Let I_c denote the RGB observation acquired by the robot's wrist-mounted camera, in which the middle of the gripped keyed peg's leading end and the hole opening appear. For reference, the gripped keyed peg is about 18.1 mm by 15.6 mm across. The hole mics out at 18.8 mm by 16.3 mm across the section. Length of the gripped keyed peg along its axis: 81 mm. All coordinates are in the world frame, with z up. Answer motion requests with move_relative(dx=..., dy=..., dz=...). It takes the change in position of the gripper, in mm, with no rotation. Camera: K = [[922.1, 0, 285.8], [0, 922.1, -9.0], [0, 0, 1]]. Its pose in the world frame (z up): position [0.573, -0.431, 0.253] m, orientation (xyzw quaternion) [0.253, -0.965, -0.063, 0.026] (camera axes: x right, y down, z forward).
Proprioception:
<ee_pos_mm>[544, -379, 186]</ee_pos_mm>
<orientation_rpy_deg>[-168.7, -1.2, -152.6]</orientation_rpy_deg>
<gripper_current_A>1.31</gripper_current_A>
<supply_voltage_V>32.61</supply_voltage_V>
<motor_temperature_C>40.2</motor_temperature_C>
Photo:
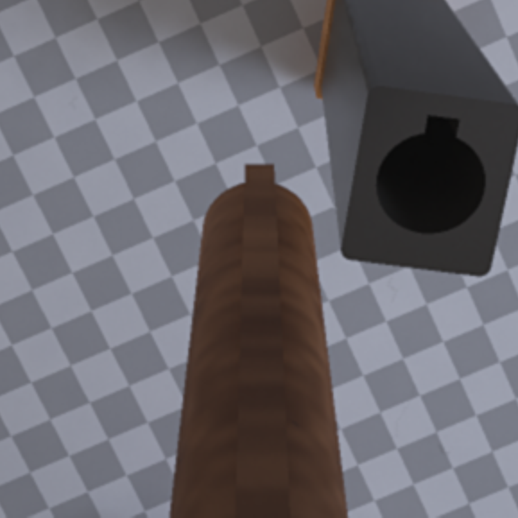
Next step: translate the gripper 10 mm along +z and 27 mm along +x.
move_relative(dx=27, dy=0, dz=10)
